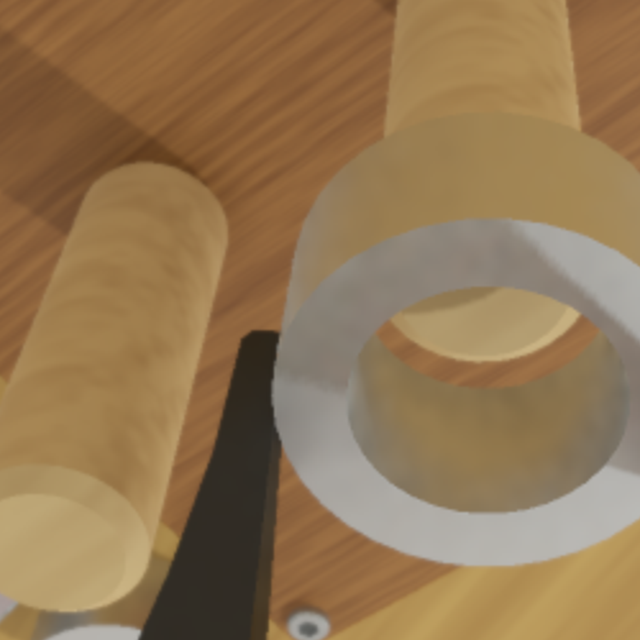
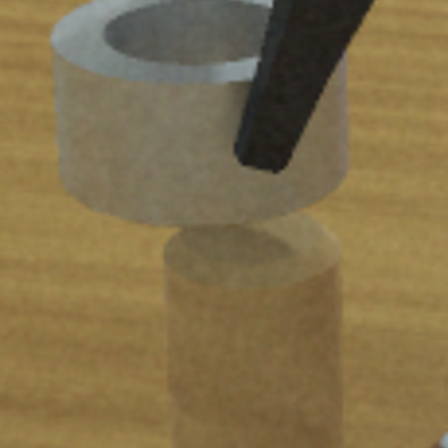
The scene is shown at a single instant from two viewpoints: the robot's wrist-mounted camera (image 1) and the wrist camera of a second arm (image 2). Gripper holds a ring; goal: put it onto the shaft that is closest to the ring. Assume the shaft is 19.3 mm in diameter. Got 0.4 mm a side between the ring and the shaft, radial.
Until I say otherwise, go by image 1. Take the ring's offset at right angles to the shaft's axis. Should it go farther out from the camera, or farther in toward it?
Farther out from the camera, 4.9 mm.
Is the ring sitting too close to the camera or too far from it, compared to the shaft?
Too close
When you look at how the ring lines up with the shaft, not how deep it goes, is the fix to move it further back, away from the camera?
Yes
